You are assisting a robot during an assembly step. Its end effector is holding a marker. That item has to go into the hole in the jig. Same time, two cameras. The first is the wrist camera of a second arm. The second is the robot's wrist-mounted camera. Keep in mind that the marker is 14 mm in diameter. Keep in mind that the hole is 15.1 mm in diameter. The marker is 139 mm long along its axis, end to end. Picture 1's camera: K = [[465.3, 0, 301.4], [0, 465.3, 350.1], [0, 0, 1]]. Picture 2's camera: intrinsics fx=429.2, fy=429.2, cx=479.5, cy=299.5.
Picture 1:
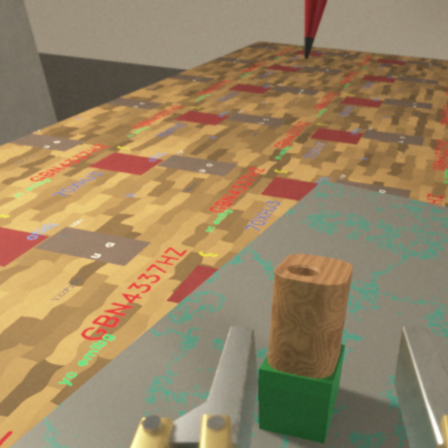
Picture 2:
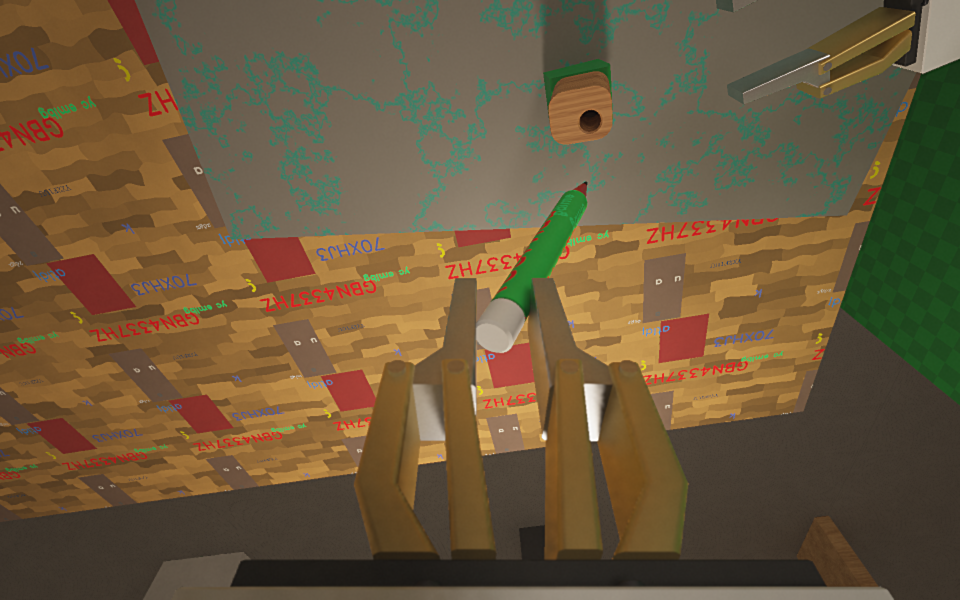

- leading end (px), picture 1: (306, 58)
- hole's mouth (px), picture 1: (303, 270)
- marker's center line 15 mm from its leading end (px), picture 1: (312, 16)
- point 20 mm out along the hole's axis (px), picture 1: (308, 230)
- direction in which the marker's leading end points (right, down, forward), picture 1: [-0.18, 0.94, 0.29]
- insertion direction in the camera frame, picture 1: [-0.10, 0.88, 0.47]
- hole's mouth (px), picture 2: (590, 121)
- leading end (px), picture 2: (586, 182)
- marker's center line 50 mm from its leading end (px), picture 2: (562, 220)
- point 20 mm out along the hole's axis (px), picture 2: (589, 129)
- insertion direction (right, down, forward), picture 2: [0.20, -0.60, 0.78]
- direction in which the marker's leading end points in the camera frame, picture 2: [0.40, -0.56, 0.72]
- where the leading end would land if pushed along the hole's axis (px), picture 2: (587, 134)
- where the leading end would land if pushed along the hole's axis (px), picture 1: (287, 265)
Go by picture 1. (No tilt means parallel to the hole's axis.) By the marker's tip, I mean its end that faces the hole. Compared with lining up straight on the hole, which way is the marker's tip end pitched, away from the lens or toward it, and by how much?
Toward the lens, 11°
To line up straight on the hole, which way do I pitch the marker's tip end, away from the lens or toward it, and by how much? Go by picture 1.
Away from the lens, 11°
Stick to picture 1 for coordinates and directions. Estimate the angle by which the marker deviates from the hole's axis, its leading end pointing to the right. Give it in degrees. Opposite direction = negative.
-5
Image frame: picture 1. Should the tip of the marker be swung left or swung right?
It should be swung right.
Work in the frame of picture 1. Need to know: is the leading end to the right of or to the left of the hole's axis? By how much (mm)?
left, 8.3 mm
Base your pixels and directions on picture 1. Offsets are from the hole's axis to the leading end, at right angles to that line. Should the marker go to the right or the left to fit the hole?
It should go to the right.
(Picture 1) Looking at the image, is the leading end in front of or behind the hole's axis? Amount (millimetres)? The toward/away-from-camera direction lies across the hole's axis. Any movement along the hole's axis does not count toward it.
behind, 4.3 mm
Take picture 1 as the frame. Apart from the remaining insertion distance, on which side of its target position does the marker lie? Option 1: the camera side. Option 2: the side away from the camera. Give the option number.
2
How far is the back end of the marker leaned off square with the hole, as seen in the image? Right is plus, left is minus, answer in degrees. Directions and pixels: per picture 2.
-12°
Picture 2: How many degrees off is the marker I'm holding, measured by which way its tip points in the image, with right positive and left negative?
12°
